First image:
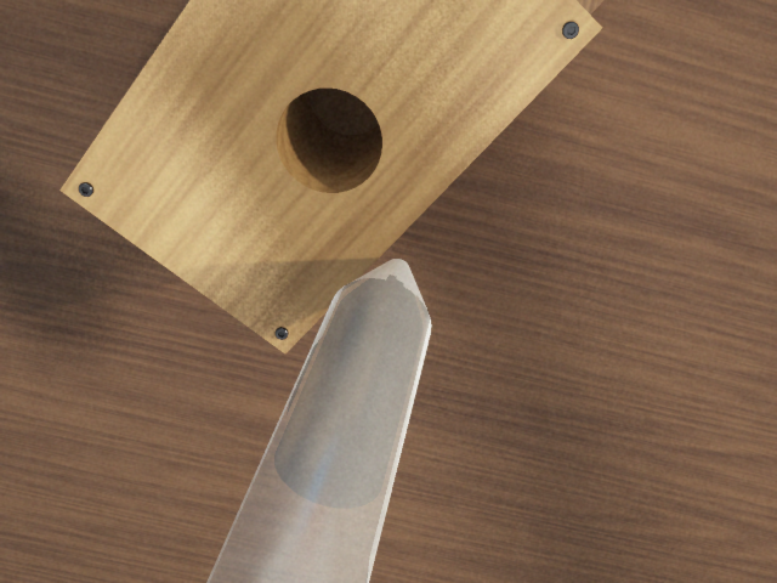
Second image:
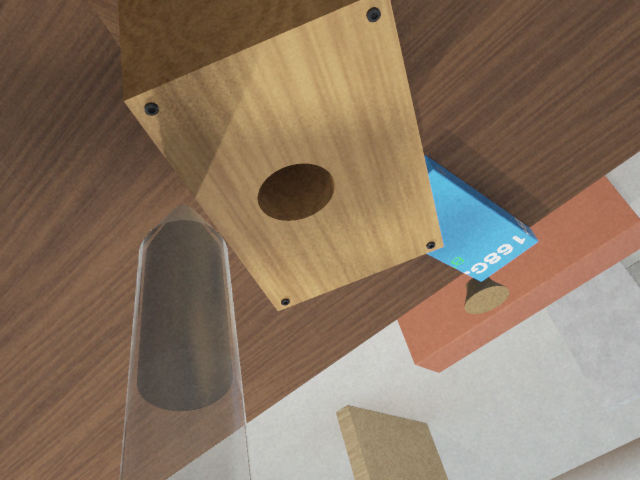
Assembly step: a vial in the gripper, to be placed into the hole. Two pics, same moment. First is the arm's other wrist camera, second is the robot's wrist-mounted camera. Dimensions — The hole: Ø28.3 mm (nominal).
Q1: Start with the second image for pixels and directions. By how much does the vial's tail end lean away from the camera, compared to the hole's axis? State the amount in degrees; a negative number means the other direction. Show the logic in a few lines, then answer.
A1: If it were straight, the vial would be seen about 46° from end-on
It's seen about 34° from end-on
Its tail end leans 46 - 34 = 12° toward the camera, so its tip points away from the camera
Answer: -12
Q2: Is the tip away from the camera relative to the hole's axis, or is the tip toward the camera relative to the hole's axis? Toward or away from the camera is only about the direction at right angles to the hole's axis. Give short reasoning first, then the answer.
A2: The second image: tip at [183, 212], hole at [296, 193]
The first image: tip at [398, 268], hole at [329, 142]
Let g be the gap along the axis, d the offset away from the second image's camera, and s the offset to the right in the second image
s ≈ -39.7 mm
In the second image it looks -5.4 mm out along the axis: 0.72 g + 0.68 d + 0.09 s = -5.4
In the first image it looks 24.1 mm out along the axis: 0.3 g - 0.82 d - 0.49 s = 24.1
Solving: g = 2.1 mm, d = -4.9 mm
Answer: toward
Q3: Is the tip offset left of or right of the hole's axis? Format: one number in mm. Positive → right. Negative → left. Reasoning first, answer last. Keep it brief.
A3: Tip at [183, 212], hole at [296, 193]
Gap along the axis ≈ 2.2 mm
Pushed straight in, it lands at [182, 207]
Its miss has a component of 114.0 px left
Scale that way ≈ 2.87 px/mm
Offset = 114.0 / 2.87 = 39.7 mm
Answer: -39.7
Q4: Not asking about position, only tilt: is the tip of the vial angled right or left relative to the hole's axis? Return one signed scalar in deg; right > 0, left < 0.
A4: 2
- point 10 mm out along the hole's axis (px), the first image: [324, 153]
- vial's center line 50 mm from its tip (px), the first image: [355, 391]
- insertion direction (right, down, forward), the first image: [0.04, -0.46, 0.89]
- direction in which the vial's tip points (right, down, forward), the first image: [0.20, -0.59, 0.78]
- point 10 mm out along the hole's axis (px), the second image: [302, 213]
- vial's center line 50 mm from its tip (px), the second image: [184, 313]
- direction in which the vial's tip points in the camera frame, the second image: [-0.19, -0.59, 0.78]
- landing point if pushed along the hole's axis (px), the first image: [398, 264]
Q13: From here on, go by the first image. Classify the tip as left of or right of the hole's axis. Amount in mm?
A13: right, 25.4 mm
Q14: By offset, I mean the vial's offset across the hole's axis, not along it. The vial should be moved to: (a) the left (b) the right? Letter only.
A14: a
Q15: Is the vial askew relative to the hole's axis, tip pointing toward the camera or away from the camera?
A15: toward
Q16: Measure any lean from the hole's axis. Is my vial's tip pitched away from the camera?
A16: No.
